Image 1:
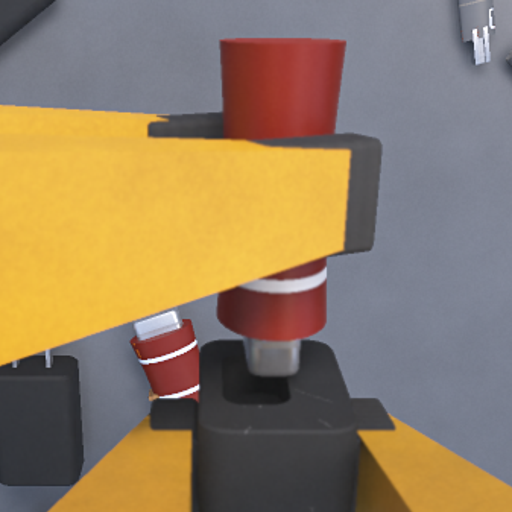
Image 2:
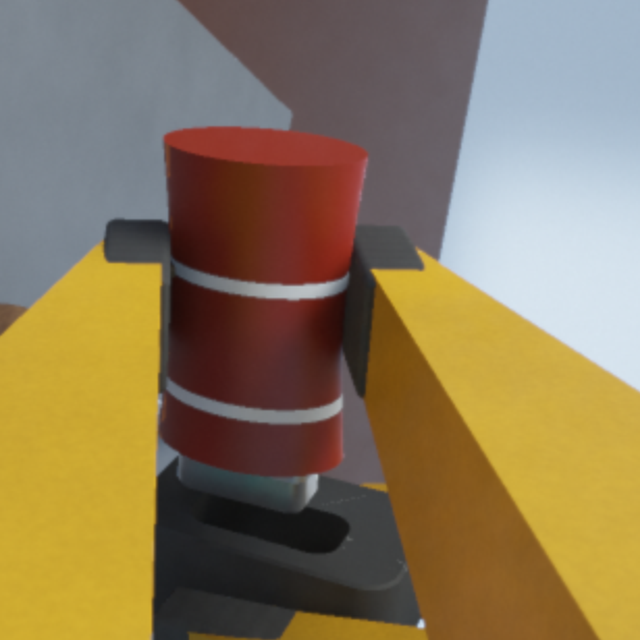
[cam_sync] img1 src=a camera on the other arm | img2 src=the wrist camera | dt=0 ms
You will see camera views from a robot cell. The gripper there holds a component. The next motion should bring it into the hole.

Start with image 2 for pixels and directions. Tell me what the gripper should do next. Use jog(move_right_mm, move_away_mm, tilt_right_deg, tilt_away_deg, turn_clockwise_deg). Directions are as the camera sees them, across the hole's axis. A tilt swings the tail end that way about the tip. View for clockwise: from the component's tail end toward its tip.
jog(3.2, -3.9, 0, 0, 1)

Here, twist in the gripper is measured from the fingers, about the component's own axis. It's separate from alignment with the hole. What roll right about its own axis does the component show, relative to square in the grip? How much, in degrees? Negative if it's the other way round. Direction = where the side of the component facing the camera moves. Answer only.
-25

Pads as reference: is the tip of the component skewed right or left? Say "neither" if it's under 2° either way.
neither

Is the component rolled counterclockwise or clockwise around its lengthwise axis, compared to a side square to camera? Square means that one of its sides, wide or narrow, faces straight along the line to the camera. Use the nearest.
Clockwise
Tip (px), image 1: [269, 355]
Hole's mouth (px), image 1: [254, 378]
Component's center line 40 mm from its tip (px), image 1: [280, 88]
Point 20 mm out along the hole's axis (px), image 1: [258, 252]
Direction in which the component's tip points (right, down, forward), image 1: [0.00, 0.90, 0.45]
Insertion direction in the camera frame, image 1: [0.00, 0.89, 0.45]
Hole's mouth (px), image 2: [269, 518]
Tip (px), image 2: [246, 487]
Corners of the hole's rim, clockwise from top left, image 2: [214, 481], [357, 519], [331, 559], [181, 517]
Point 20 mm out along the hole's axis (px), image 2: [278, 378]
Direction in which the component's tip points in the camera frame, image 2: [-0.02, 0.93, 0.36]
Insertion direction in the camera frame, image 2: [-0.02, 0.93, 0.37]
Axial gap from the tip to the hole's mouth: 2.1 mm
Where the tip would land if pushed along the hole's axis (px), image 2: [245, 500]
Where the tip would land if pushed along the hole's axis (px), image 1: [268, 367]
